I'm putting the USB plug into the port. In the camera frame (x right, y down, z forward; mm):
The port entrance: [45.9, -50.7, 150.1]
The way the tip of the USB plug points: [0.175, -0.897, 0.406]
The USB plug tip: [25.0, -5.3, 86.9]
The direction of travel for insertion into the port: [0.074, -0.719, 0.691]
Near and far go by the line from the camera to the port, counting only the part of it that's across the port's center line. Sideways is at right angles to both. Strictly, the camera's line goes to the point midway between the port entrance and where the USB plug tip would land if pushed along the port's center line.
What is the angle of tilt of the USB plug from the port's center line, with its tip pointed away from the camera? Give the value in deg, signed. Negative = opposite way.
-16
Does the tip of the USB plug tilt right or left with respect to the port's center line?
right
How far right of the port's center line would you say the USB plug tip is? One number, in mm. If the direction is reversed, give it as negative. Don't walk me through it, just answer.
-8.5
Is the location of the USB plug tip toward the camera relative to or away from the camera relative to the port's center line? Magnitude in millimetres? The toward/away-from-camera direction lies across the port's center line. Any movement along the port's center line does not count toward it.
toward, 18.9 mm
